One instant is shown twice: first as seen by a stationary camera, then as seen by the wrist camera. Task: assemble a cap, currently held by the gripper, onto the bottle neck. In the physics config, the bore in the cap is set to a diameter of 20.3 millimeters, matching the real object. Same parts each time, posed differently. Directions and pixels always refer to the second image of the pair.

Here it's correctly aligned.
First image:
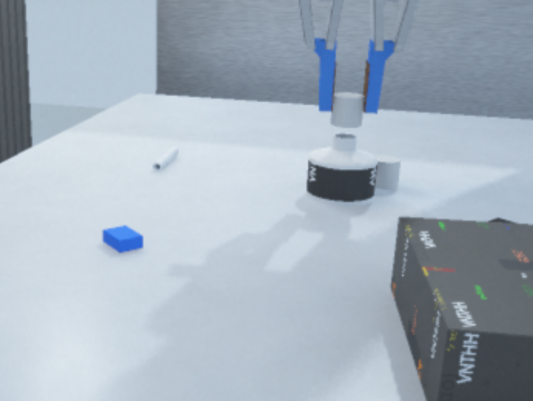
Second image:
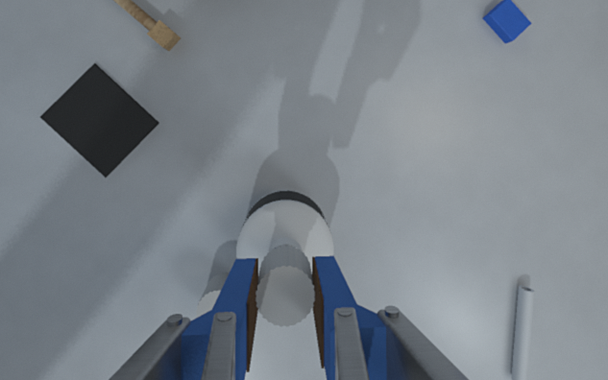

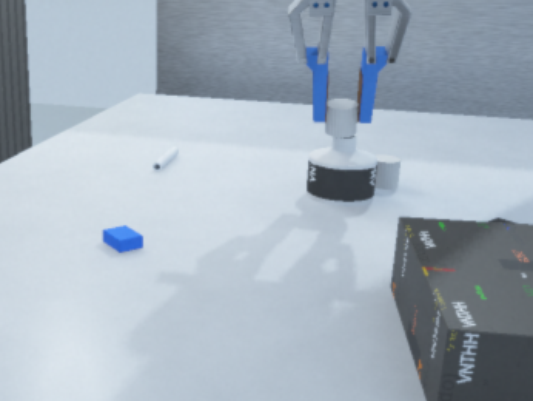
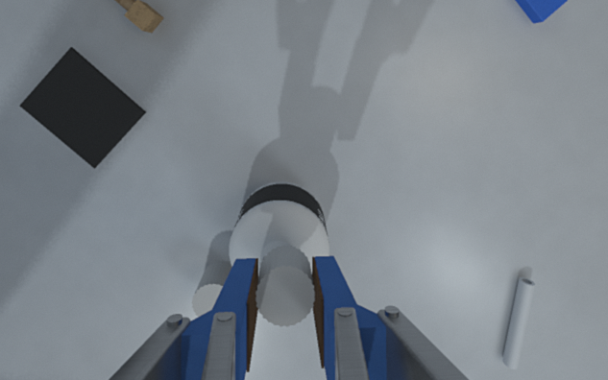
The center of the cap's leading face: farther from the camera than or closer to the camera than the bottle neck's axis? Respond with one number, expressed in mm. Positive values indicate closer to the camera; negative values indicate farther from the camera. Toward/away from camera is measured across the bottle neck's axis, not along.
+1.7

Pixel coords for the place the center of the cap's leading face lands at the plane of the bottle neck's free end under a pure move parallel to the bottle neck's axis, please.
(285, 266)

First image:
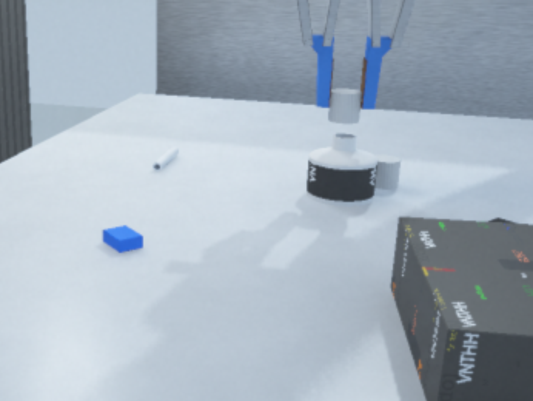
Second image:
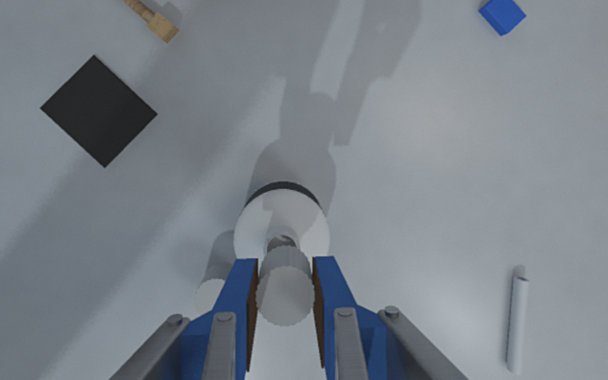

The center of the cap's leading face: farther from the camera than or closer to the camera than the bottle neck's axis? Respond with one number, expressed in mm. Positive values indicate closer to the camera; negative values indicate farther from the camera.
-6.0

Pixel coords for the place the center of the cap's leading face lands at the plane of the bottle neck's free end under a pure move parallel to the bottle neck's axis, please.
(285, 261)
